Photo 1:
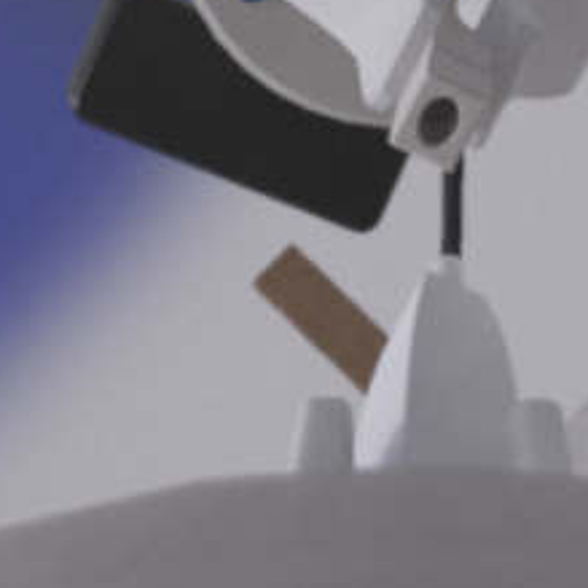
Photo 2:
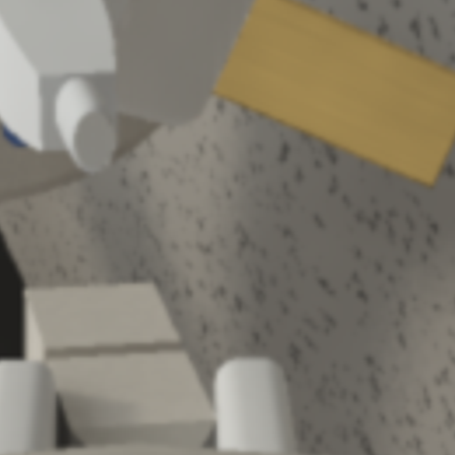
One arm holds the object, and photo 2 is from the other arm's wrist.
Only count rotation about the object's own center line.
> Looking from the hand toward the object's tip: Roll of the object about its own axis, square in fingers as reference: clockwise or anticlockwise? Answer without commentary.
Clockwise

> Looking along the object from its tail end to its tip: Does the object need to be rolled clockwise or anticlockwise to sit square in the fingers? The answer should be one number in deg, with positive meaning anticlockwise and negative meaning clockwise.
+26.7
